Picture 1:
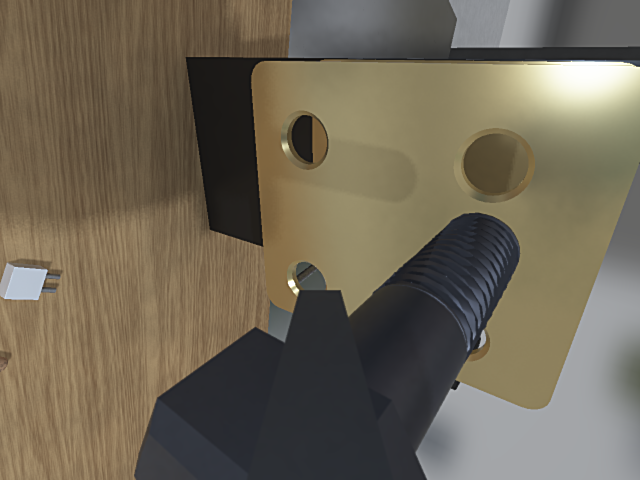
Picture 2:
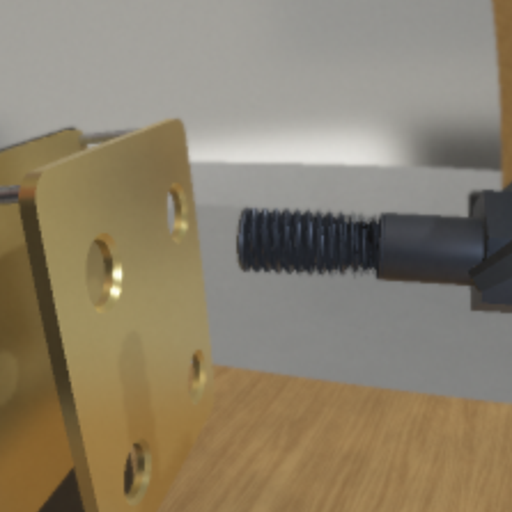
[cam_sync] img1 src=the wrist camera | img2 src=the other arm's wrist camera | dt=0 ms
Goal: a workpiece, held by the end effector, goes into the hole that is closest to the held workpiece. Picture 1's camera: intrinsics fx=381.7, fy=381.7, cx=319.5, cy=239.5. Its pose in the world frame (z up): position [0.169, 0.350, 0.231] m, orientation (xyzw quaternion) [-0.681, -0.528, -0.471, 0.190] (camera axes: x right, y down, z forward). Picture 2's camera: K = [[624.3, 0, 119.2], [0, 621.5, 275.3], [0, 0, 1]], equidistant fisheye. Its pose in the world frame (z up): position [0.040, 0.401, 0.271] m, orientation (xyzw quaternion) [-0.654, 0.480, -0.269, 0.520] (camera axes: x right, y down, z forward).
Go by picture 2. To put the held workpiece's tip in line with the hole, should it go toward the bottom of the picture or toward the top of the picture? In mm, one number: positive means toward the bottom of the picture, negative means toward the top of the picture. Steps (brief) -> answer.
Tip at (243, 239), hole at (104, 273)
Gap along the axis ≈ 42.4 mm
Pushed straight in, it lands at (114, 242)
Its miss has a component of 30.8 px toward the top of the picture
Scale that way ≈ 3.14 px/mm
Offset = 30.8 / 3.14 = 9.8 mm
=> 9.8

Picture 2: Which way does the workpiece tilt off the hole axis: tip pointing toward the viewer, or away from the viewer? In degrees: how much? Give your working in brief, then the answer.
If it were straight, the workpiece would be seen about 76° from end-on
It's seen about 78° from end-on
Its tail end leans 78 - 76 = 2° away from the viewer, so its tip points toward the viewer
=> 2° toward

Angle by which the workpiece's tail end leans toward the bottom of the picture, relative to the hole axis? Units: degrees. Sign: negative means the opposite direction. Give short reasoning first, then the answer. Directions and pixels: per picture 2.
Tip at (243, 239)
50 mm back along its center line: (412, 248)
If it were straight, that would be at (412, 237)
The difference has a component of 10.9 px toward the bottom of the picture
At about 3.54 px/mm, that's 10.9 / 3.54 = 3.1 mm
Its tail end leans asin(3.1 / 50) = 4° that way, so its tip points toward the top of the picture
=> 4

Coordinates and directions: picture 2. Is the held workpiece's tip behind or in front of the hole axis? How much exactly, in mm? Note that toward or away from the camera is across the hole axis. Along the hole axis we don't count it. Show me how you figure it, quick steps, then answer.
Picture 2: tip at (243, 239), hole at (104, 273)
Picture 1: tip at (479, 248), hole at (492, 166)
Let g be the gap along the axis, d the offset away from picture 2's camera, and s the offset downward in picture 2
s ≈ -9.8 mm
In picture 2 it looks 41.3 mm out along the axis: 0.9 g + 0.44 d + 0.01 s = 41.3
In picture 1 it looks 17.3 mm out along the axis: 0.28 g + 0.94 d + 0.18 s = 17.3
Solving: g = 42.2 mm, d = 7.7 mm
=> 7.7 mm behind
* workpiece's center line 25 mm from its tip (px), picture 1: (444, 292)
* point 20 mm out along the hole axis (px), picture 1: (478, 182)
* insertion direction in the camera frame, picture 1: [0.54, -0.37, 0.76]
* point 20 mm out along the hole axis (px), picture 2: (164, 272)
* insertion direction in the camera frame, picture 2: [-0.91, 0.00, 0.42]
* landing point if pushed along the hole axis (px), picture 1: (507, 199)
